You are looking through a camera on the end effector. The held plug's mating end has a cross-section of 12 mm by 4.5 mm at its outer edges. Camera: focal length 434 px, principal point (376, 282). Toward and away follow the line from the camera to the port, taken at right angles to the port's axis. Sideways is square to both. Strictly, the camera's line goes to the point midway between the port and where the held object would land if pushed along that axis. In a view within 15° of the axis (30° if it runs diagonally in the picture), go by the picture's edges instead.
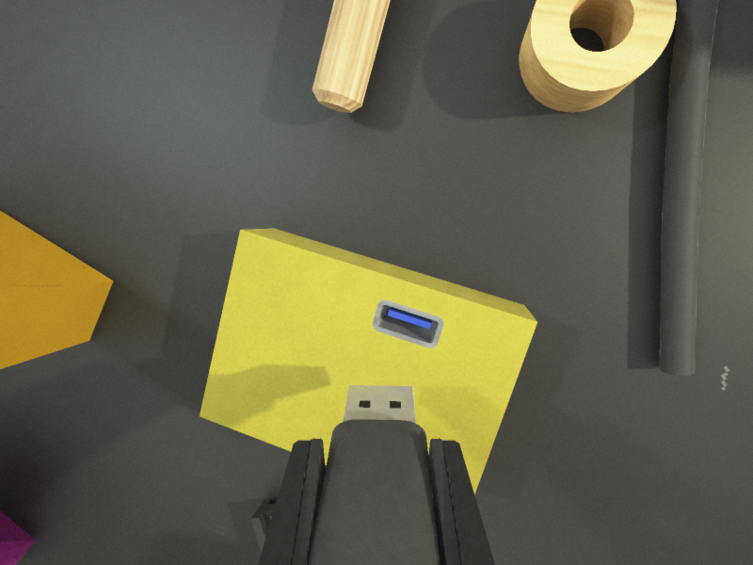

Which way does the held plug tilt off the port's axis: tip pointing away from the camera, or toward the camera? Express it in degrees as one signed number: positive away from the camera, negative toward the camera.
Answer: -9
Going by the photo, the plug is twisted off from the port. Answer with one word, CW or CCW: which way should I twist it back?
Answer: CW
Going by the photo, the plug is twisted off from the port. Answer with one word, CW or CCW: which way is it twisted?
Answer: CCW
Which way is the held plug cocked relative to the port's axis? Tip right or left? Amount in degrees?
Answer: left, 14°
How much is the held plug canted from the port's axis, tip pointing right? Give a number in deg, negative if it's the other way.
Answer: -14
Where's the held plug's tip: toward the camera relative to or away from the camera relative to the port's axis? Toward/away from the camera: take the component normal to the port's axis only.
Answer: away
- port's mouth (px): (407, 324)
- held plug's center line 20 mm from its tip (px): (377, 480)
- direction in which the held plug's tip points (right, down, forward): [0.03, -0.37, 0.93]
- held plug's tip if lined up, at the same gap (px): (397, 343)
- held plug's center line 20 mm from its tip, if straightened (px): (355, 450)
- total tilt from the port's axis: 16°
